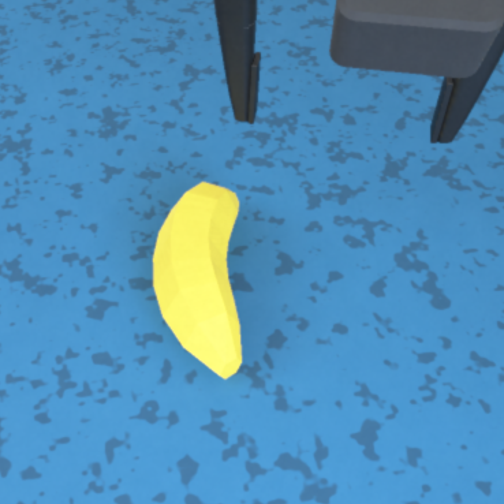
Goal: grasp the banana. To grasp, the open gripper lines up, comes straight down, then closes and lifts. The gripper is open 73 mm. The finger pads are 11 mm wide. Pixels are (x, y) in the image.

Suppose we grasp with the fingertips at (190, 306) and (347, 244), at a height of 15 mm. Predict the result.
A finger hits the banana on the way in.
